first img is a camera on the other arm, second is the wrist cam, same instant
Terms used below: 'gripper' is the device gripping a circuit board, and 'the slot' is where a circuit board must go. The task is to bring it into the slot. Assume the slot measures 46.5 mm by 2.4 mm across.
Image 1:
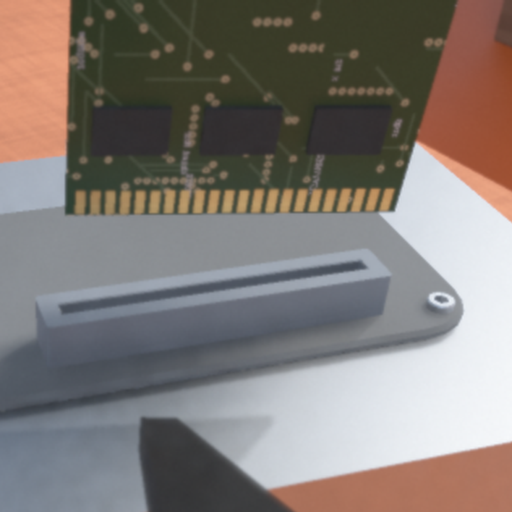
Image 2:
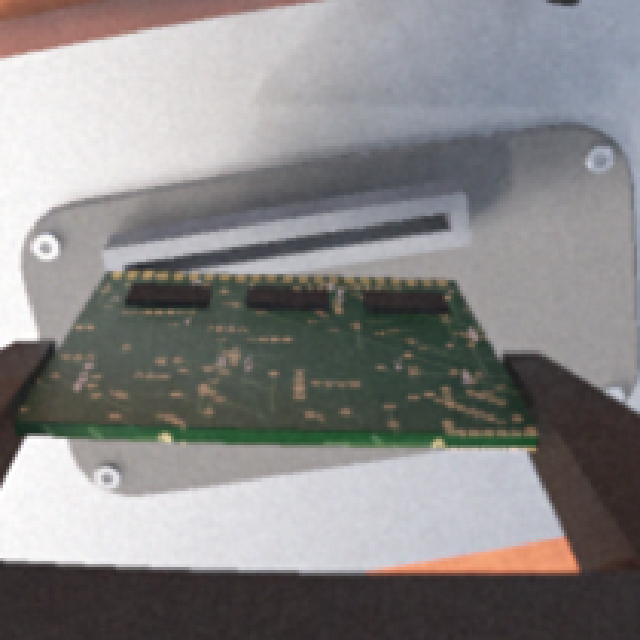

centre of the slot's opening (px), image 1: [217, 285]
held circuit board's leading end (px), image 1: [231, 211]
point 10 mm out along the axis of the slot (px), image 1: [223, 224]
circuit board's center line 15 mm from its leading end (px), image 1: [247, 113]
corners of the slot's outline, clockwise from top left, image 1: [58, 304], [359, 259], [367, 268], [62, 313]
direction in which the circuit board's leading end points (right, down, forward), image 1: [-0.04, 0.71, 0.71]
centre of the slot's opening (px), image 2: [286, 247]
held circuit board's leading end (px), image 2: [280, 280]
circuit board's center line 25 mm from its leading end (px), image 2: [279, 339]
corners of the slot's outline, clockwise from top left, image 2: [123, 265], [449, 213], [450, 229], [127, 281]
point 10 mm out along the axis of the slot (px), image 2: [288, 272]
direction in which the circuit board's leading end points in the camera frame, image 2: [-0.02, -0.29, 0.96]
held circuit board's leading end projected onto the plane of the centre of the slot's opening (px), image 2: [279, 250]
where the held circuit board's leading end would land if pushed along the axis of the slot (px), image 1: [223, 283]
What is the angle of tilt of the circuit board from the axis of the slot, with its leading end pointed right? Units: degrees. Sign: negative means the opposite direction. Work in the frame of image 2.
+1
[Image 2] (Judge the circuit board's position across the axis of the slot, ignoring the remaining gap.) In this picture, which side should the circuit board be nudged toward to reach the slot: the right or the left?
It should be nudged toward the right.
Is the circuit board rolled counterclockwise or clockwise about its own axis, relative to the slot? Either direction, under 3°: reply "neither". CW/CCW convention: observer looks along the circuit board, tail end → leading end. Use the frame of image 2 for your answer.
clockwise
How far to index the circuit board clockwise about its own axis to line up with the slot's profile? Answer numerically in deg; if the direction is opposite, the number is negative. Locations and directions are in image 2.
-11
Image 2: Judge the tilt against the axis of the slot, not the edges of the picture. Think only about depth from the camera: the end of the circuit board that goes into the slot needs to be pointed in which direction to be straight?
Toward the camera
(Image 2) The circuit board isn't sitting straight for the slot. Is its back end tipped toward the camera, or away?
Toward
